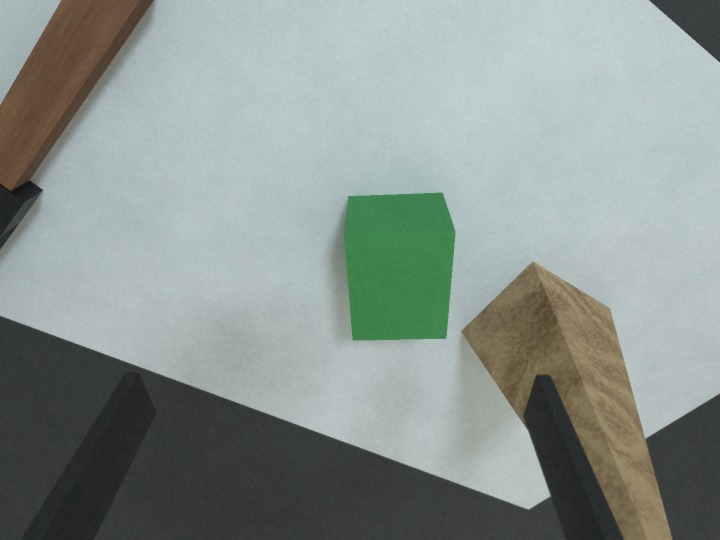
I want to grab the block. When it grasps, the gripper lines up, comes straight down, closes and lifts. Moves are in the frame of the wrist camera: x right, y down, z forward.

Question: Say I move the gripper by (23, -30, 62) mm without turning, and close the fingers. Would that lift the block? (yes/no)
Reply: yes

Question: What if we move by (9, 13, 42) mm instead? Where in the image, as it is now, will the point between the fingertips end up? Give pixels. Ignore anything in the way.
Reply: (367, 395)
